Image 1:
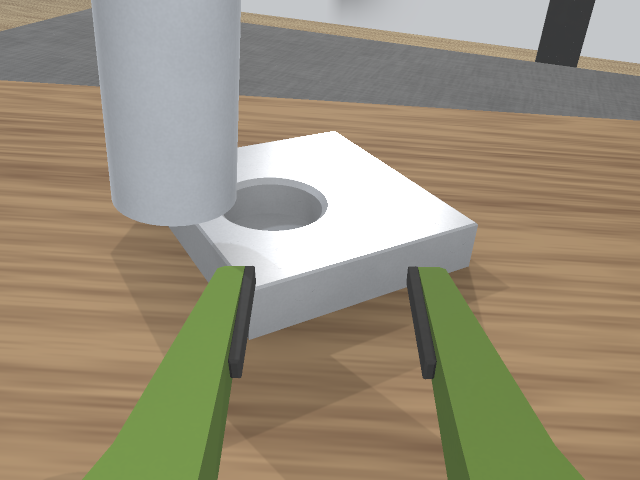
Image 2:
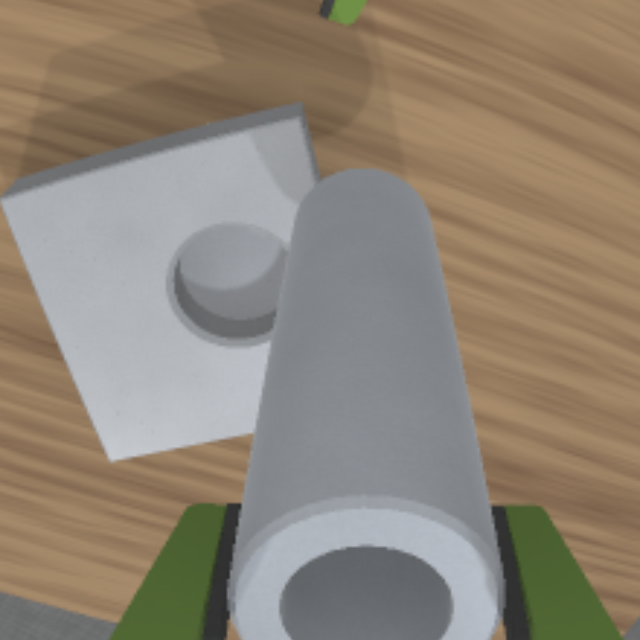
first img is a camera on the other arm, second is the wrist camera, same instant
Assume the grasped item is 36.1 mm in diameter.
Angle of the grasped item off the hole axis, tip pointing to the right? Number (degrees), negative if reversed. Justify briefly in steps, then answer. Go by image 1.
Tip at (175, 194)
50 mm back along its center line: (168, 20)
If it were straight, that would be at (160, 19)
The difference has a component of 8.2 px to the right
At about 4.06 px/mm, that's 8.2 / 4.06 = 2.0 mm
Its back end leans asin(2.0 / 50) = 2° that way, so its tip points to the left
Answer: -2

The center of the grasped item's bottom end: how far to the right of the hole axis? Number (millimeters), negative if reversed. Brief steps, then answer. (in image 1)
Tip at (175, 194), hole at (272, 202)
Gap along the axis ≈ 19.0 mm
Pushed straight in, it lands at (179, 248)
Its miss has a component of 93.0 px to the left
Scale that way ≈ 2.98 px/mm
Offset = 93.0 / 2.98 = 31.2 mm
Answer: -31.2

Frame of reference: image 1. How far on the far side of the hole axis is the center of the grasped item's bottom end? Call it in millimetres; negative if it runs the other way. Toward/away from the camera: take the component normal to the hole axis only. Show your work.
Image 1: tip at (175, 194), hole at (272, 202)
Image 2: tip at (362, 234), hole at (235, 287)
Let g be the gap along the axis, d the offset away from image 1's camera, and s the offset to the right in image 1
s ≈ -31.2 mm
In image 1 it looks 1.6 mm out along the axis: 0.88 g + 0.47 d + 0.04 s = 1.6
In image 2 it looks -20.0 mm out along the axis: 0.43 g + 0.9 d + 0.05 s = -20.0
Solving: g = 19.0 mm, d = -29.6 mm
Answer: -29.6

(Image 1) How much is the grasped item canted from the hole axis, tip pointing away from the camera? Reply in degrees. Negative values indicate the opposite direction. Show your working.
If it were straight, the grasped item would be seen about 63° from end-on
It's seen about 62° from end-on
Its back end leans 63 - 62 = 1° nearer to the camera, so its tip points further from the camera
Answer: 1

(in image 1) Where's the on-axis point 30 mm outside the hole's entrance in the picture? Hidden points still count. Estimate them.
(273, 123)

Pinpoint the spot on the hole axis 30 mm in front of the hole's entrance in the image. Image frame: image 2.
(225, 336)

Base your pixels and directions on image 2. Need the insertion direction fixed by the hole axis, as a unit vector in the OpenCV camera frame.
[-0.03, -0.60, 0.80]

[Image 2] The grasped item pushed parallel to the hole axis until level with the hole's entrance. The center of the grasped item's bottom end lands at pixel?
(359, 209)

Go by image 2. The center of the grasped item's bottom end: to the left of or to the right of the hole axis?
right
